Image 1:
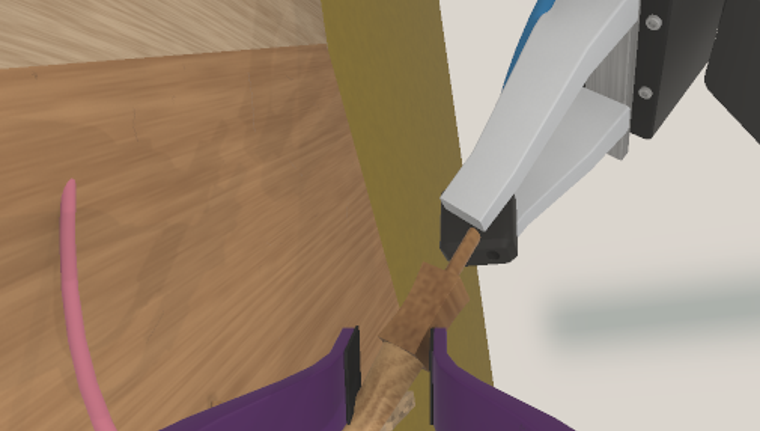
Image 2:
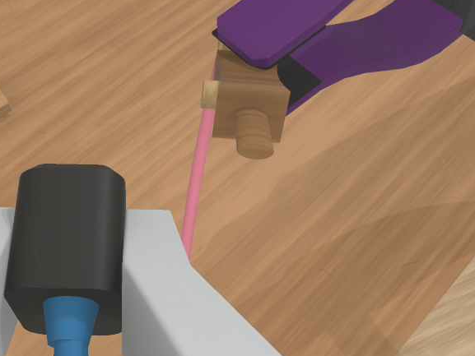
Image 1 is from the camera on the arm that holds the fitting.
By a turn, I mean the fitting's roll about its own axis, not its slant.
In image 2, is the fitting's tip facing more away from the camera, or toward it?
toward
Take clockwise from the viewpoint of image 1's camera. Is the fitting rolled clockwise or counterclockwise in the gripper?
counterclockwise
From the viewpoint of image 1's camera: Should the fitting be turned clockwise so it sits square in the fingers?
yes
